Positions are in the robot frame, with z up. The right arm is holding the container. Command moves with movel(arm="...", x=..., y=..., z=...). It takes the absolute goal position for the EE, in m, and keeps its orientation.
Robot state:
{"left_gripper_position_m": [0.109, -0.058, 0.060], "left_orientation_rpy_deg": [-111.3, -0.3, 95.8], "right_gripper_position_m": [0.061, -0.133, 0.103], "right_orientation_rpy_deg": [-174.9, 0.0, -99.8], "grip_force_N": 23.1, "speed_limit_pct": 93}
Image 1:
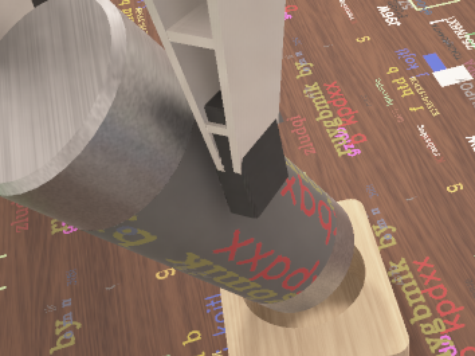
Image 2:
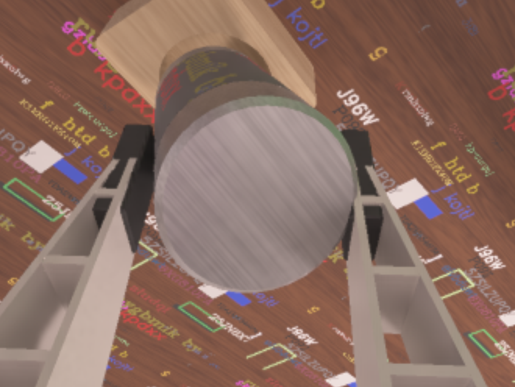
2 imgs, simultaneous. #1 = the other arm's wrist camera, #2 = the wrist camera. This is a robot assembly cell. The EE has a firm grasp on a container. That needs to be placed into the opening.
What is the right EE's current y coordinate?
-0.133
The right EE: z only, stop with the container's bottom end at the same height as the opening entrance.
movel(arm="right", x=0.061, y=-0.133, z=0.092)
